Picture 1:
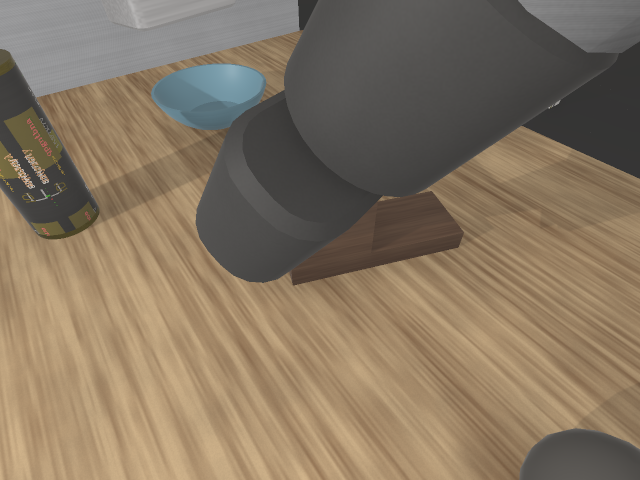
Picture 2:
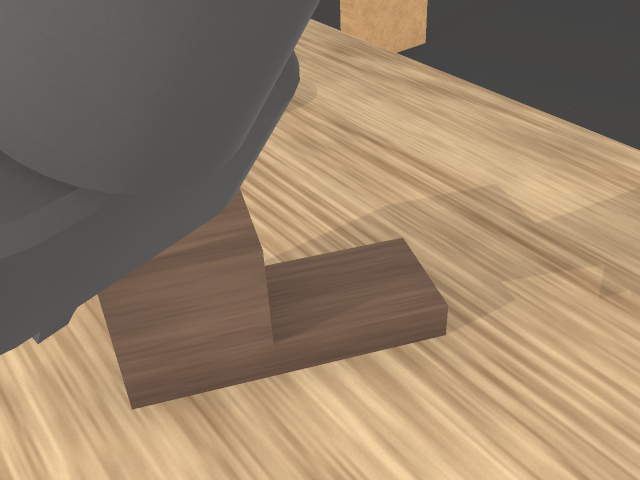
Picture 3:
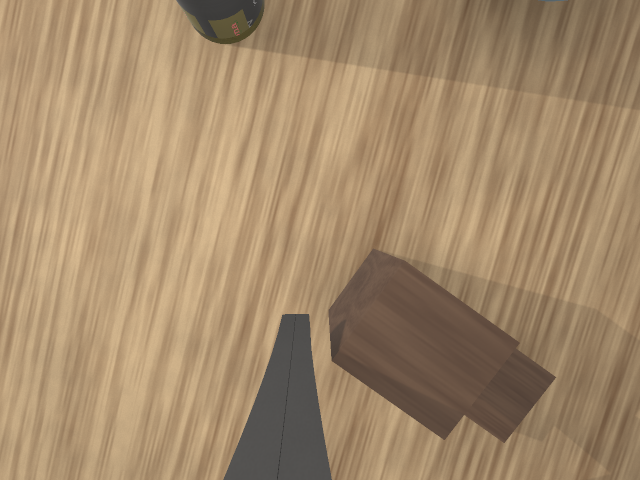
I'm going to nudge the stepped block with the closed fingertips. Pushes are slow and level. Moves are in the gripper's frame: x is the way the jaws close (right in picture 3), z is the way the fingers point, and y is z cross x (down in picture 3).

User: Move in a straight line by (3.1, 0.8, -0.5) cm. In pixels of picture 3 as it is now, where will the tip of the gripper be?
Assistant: (361, 337)

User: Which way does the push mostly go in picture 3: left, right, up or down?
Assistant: right

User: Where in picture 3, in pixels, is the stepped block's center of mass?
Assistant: (421, 335)

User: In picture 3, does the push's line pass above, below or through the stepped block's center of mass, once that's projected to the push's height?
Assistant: Through it

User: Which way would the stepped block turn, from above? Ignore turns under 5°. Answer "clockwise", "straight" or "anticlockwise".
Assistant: straight

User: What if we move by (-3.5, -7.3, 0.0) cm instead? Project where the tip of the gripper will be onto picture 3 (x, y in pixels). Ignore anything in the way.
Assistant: (164, 178)

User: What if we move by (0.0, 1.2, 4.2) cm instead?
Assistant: (303, 275)

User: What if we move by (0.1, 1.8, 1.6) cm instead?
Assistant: (302, 315)

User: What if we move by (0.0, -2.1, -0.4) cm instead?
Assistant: (291, 296)
